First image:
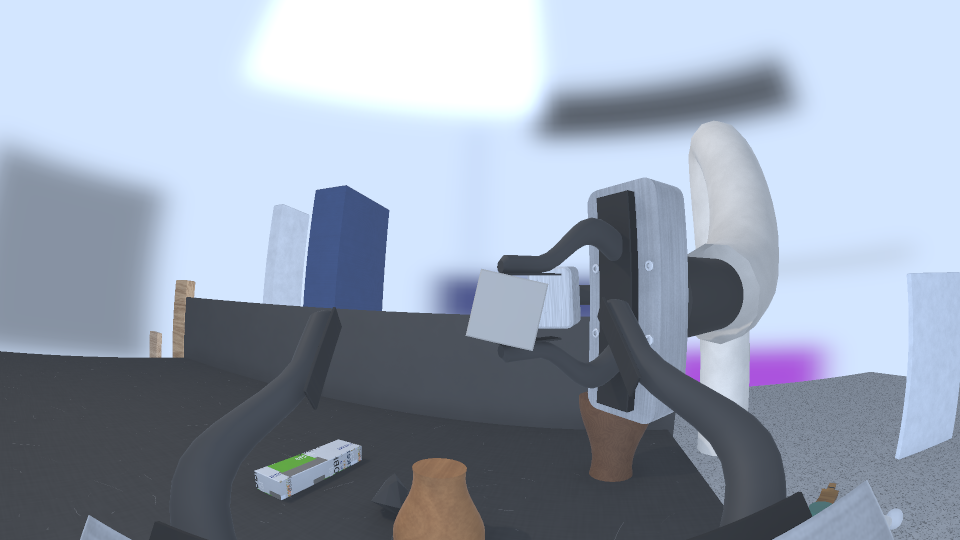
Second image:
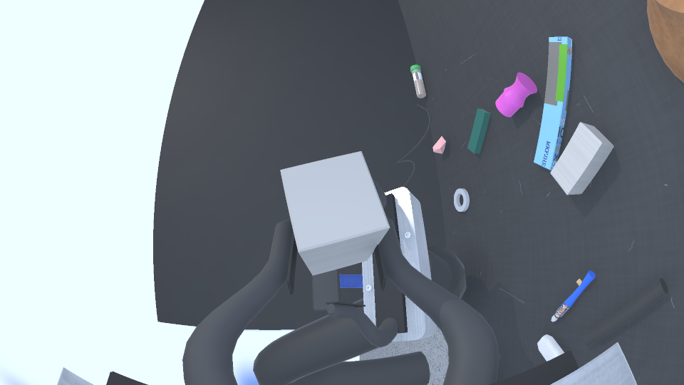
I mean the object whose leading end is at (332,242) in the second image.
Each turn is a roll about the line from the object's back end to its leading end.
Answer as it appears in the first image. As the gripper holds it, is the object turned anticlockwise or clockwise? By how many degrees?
Clockwise, 13°
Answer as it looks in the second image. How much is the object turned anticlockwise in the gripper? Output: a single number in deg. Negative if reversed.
13
